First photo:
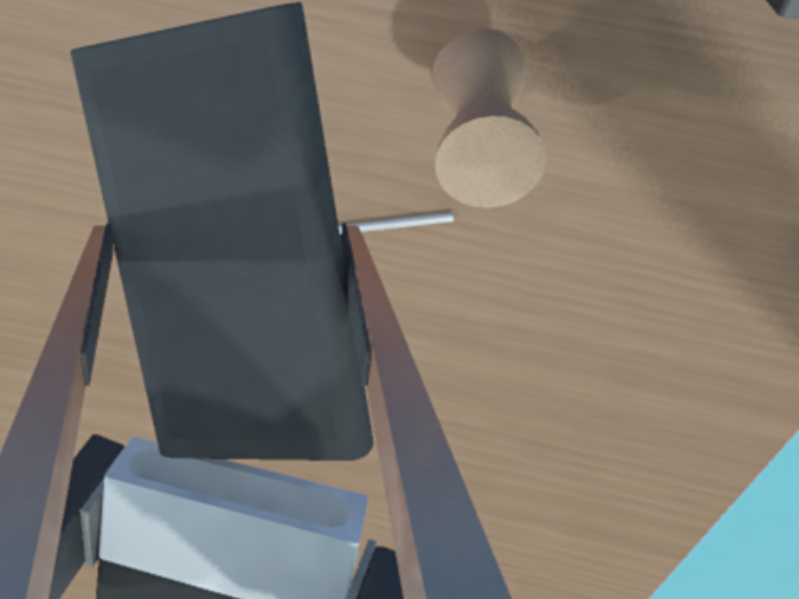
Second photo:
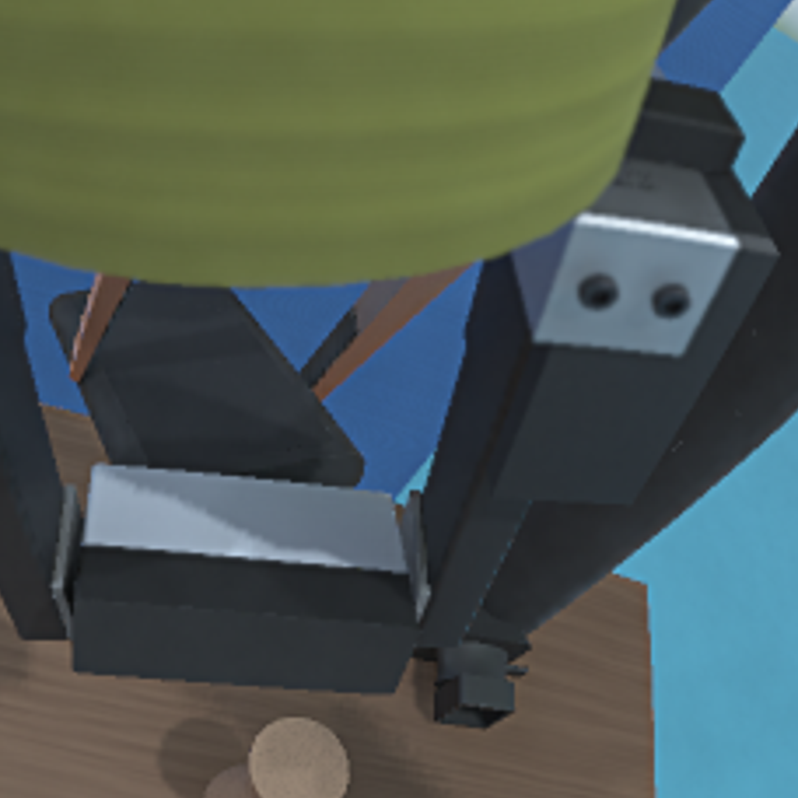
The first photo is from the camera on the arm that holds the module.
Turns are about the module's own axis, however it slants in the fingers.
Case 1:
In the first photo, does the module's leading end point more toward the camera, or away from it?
away

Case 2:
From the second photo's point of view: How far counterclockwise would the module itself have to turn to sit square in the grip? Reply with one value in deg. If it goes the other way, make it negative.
-23

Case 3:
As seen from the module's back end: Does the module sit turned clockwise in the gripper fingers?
yes

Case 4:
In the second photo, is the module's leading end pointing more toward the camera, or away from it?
toward

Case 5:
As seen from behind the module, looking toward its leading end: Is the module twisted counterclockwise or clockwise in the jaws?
clockwise

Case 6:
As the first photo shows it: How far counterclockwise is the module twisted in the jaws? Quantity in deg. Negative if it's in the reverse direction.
-23
